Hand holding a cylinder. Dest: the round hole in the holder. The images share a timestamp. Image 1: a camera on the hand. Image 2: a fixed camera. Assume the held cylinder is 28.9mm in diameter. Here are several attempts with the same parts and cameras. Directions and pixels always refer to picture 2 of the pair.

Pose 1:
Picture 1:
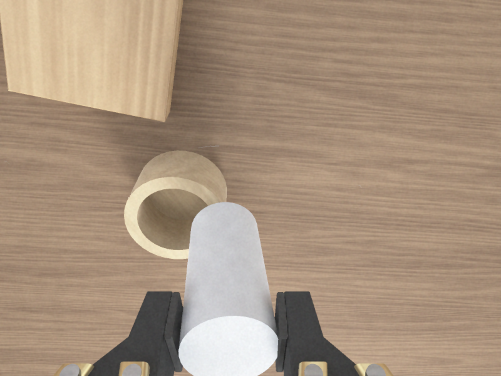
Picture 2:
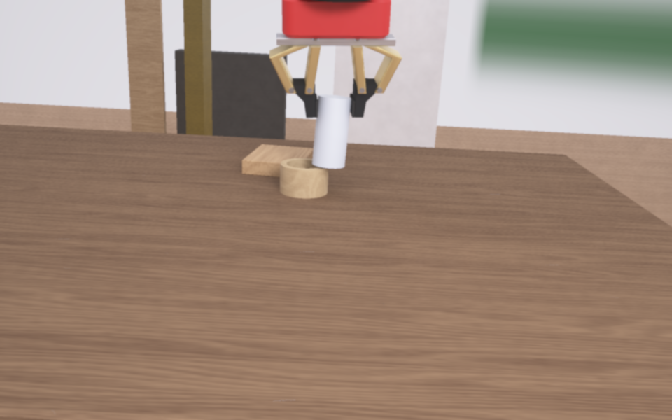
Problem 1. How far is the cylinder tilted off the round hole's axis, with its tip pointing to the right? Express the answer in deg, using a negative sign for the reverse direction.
-3
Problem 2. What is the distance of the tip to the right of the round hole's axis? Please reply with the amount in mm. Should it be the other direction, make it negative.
21.2
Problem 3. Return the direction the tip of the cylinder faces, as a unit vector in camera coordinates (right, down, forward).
[-0.10, 0.96, 0.27]

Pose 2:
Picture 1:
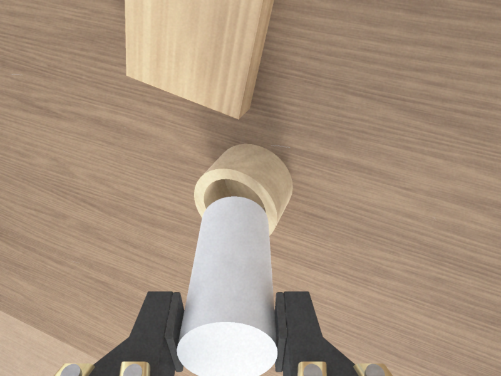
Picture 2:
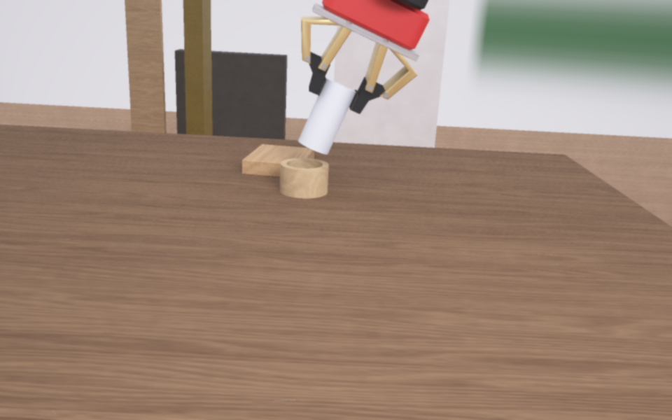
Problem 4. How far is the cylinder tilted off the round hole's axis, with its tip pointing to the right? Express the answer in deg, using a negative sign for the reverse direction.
-22
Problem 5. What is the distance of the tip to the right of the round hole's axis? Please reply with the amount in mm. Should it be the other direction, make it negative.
6.9
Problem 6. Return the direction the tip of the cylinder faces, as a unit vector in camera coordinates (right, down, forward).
[-0.41, 0.88, 0.22]
